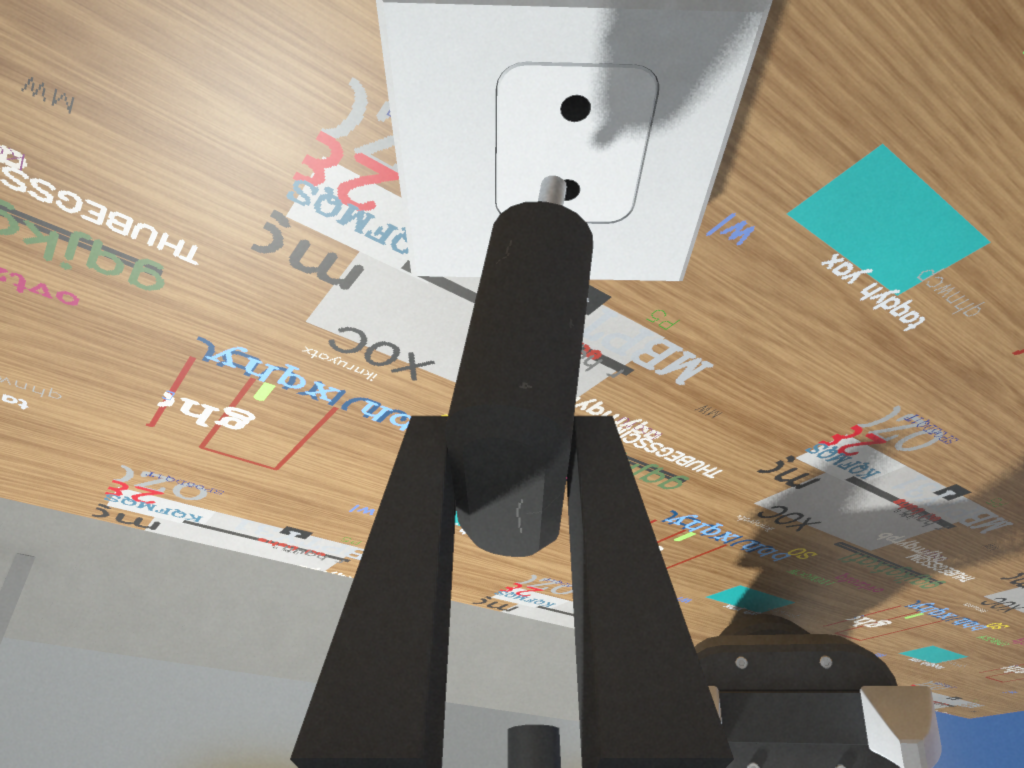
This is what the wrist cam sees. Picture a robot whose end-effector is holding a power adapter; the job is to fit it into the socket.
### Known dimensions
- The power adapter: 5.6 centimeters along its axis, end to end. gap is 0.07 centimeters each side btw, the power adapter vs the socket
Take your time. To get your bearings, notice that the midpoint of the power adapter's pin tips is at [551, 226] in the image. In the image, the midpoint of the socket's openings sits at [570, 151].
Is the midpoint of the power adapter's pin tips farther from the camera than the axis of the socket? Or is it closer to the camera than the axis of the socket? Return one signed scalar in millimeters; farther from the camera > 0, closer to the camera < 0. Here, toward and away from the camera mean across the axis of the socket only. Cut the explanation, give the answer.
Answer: +0.9
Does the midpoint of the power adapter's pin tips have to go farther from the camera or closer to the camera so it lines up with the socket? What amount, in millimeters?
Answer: Closer, 0.9 mm
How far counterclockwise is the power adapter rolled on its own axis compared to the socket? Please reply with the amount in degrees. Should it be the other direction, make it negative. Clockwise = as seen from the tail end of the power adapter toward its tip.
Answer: +1.4
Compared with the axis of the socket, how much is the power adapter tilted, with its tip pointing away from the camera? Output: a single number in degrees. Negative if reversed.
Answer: +1.5
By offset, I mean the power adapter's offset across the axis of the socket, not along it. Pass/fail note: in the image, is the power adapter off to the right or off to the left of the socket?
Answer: Off to the left
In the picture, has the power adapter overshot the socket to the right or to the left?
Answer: It has overshot to the left.
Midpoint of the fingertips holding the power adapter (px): [511, 448]
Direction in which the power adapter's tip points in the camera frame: [0.14, -0.80, 0.58]
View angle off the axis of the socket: 37.1°
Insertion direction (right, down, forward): [0.00, -0.82, 0.57]
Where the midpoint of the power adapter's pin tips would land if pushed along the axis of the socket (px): [548, 157]
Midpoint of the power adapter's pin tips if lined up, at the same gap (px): [575, 220]
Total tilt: 8.2°
